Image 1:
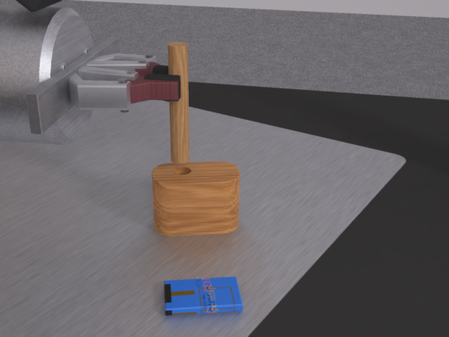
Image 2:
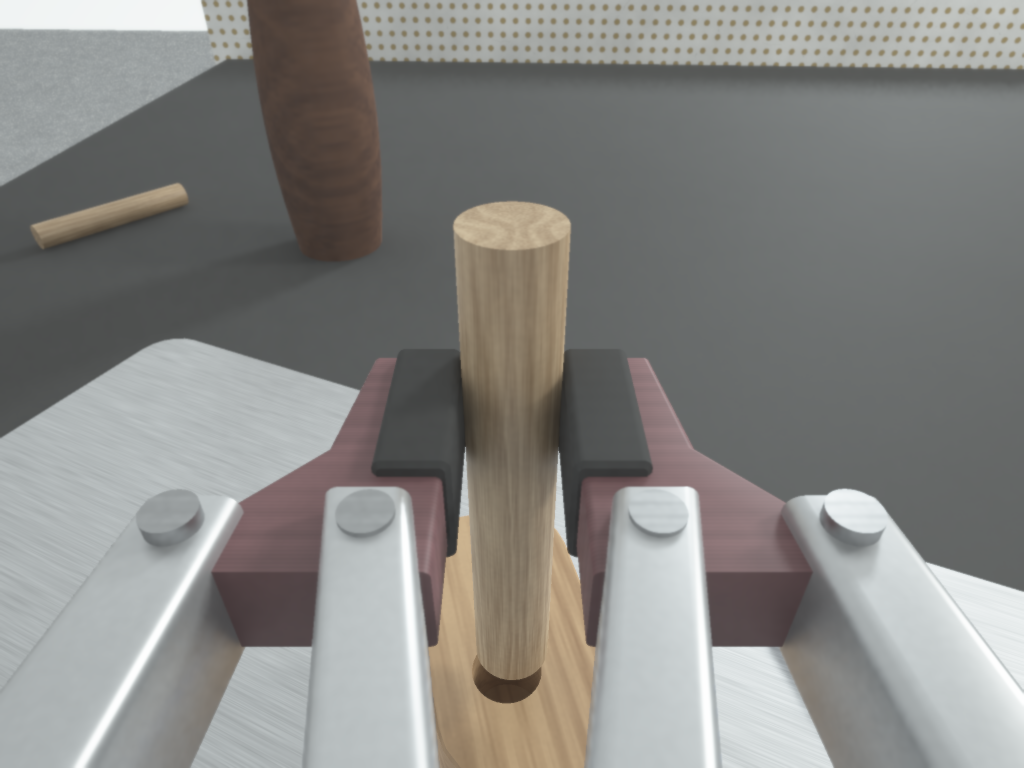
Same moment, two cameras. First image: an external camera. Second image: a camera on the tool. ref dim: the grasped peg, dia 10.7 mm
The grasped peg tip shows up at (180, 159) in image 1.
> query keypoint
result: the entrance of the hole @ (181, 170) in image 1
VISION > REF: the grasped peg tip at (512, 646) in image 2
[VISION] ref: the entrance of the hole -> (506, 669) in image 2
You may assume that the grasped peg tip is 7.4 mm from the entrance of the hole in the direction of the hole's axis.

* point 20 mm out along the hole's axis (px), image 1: (181, 139)
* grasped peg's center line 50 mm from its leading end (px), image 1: (178, 76)
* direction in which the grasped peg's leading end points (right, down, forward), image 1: [-0.01, 0.91, 0.42]
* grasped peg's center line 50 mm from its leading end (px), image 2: (512, 378)
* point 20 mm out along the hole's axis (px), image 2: (506, 590)
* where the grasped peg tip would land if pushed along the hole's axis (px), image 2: (512, 673)
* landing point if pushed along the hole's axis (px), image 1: (180, 171)
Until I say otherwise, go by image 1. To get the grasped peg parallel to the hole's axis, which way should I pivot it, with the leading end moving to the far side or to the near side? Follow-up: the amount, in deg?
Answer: 0.0 degrees
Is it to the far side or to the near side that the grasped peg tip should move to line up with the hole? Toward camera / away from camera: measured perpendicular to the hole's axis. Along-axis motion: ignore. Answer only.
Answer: far side
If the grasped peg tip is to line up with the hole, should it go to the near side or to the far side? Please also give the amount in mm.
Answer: far side, 0.7 mm
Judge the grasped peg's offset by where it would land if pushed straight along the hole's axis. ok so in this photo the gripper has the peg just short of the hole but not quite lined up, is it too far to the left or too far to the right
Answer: too far to the left
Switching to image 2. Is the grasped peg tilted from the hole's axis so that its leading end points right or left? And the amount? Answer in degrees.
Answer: 0.0 degrees
